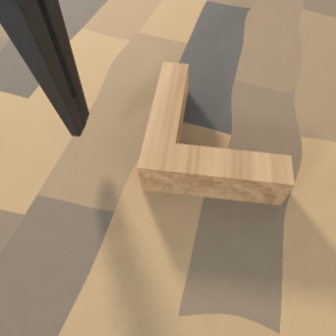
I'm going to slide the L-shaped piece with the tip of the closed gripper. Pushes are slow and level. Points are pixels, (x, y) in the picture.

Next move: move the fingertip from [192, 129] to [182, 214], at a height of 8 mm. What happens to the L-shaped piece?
It slides along with almost no turn.
